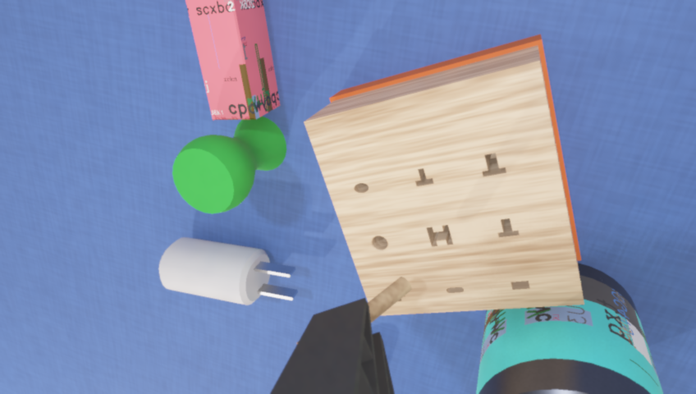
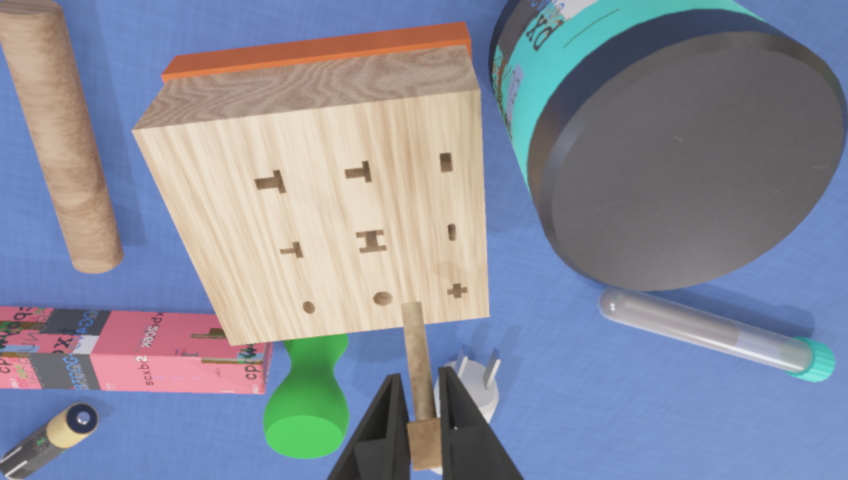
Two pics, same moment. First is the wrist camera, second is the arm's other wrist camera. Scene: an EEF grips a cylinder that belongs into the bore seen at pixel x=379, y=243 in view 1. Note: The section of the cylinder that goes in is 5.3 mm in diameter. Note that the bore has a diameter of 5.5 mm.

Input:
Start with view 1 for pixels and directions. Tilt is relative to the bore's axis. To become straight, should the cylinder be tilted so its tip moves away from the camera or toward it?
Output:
It should be tilted so its tip moves away from the camera.
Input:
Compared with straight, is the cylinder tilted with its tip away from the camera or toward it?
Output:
It's tilted with its tip toward the camera.
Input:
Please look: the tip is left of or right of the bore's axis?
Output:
right
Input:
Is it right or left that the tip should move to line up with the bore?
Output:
left
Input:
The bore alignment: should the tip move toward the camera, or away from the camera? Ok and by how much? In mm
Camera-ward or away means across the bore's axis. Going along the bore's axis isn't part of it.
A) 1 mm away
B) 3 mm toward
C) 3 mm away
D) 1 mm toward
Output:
D
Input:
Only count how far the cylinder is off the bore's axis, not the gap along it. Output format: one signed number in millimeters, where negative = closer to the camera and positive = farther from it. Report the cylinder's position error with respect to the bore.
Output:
1
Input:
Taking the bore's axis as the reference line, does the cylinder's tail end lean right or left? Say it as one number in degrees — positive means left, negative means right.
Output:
25
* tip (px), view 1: [405, 283]
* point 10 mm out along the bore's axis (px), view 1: [371, 259]
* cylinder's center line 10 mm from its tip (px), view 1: [382, 302]
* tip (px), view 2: [411, 304]
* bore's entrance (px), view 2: [382, 299]
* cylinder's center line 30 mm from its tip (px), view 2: [427, 429]
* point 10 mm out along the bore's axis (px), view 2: [383, 325]
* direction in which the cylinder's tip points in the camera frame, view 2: [-0.14, -0.94, 0.32]
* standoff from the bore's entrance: 13 mm
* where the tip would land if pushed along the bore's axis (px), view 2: [409, 270]
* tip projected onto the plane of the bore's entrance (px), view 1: [413, 261]
